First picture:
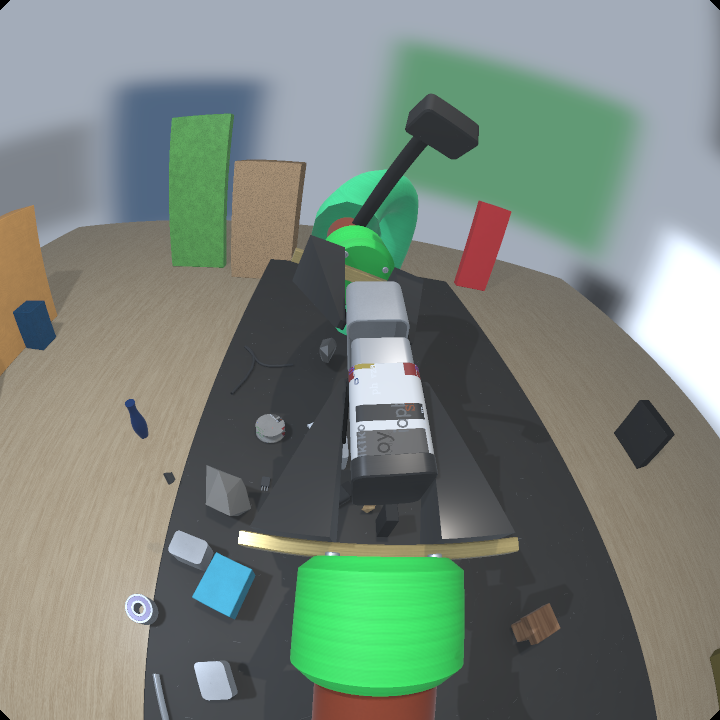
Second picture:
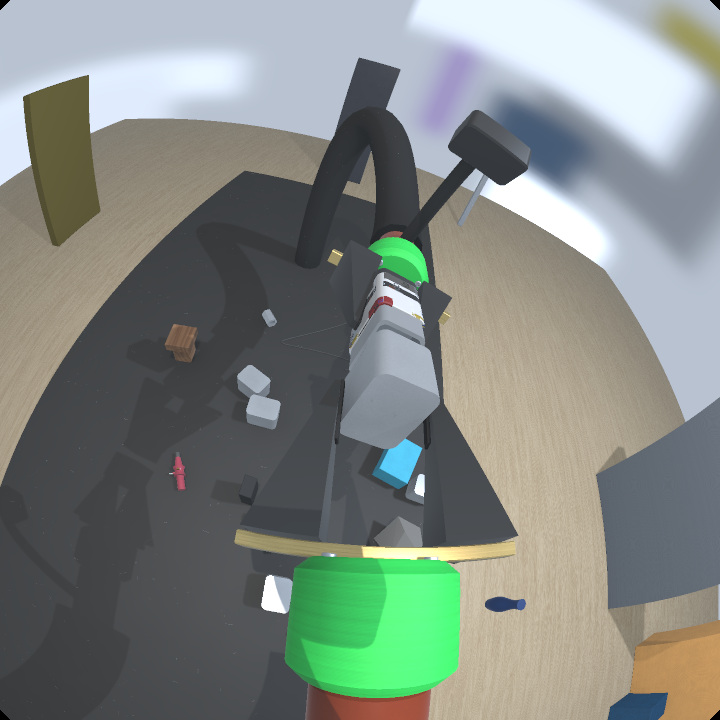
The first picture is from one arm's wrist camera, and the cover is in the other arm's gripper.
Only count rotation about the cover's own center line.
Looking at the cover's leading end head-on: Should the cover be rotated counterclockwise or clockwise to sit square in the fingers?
Clockwise
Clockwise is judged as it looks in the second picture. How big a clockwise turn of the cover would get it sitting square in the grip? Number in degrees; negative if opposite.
-24.9
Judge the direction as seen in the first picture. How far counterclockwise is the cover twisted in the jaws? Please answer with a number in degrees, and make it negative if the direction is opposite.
24.9
